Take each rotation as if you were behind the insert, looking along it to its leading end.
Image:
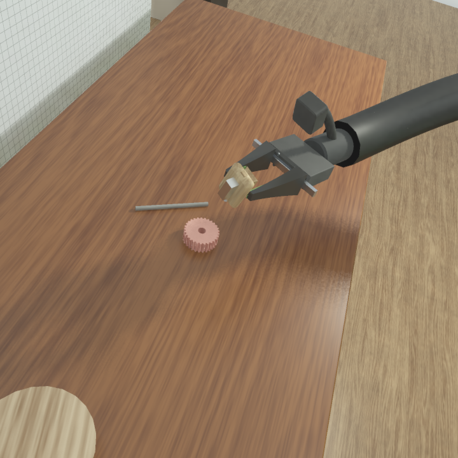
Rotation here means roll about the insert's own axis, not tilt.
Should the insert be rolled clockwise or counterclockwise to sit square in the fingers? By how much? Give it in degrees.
clockwise, 16 degrees
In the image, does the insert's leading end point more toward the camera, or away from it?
toward
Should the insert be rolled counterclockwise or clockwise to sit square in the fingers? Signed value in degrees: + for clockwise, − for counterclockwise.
16
